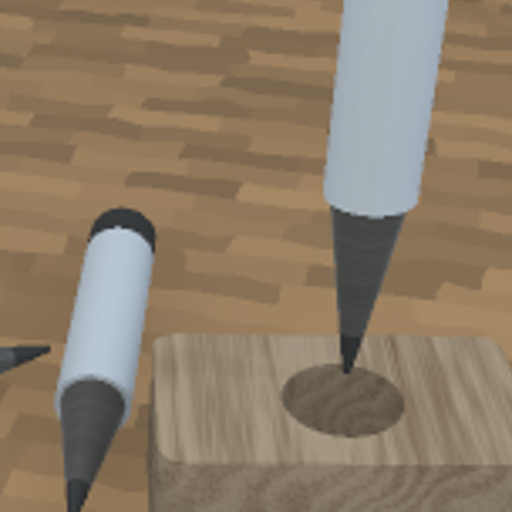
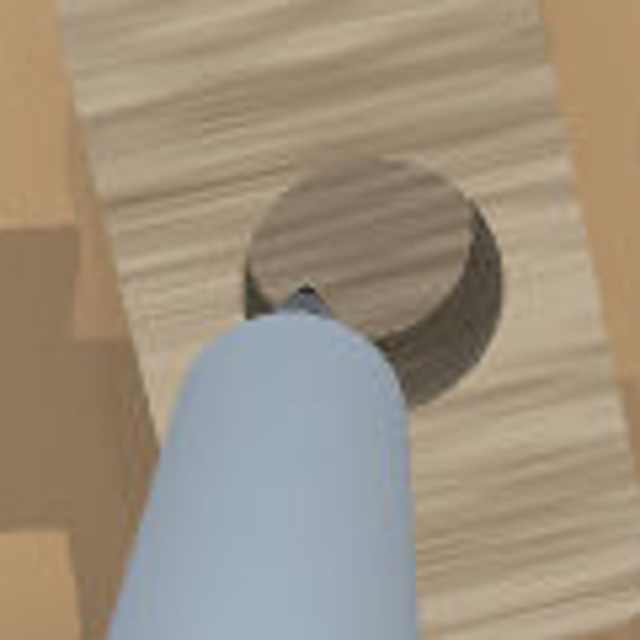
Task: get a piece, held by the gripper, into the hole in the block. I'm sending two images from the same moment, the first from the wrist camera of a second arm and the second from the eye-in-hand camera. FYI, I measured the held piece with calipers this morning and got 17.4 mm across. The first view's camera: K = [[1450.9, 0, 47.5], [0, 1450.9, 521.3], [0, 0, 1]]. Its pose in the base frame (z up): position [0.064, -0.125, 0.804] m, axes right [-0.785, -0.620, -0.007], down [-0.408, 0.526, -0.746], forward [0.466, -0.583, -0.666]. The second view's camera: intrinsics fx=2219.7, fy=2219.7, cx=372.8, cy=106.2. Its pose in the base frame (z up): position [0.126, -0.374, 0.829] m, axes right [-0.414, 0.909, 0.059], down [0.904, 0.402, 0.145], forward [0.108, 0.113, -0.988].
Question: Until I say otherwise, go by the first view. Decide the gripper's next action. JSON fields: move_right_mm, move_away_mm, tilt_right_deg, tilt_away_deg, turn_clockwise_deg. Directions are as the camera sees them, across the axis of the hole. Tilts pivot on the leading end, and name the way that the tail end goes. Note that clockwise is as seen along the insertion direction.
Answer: {"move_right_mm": 0.1, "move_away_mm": -6.3, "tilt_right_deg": 1, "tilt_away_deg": -3, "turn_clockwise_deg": 0}

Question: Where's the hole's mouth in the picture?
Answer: (342, 399)

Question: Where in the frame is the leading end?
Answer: (346, 371)

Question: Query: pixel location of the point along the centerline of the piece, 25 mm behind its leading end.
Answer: (361, 261)

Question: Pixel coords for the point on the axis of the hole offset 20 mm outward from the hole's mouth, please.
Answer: (356, 315)

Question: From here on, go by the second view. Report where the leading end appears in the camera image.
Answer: (306, 295)

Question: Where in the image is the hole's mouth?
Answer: (373, 288)

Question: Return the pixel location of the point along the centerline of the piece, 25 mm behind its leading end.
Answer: (297, 373)

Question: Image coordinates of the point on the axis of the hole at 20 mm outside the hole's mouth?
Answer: (387, 341)

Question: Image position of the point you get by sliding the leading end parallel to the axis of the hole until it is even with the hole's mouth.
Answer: (305, 289)

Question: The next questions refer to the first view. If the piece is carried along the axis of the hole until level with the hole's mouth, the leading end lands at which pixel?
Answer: (345, 381)
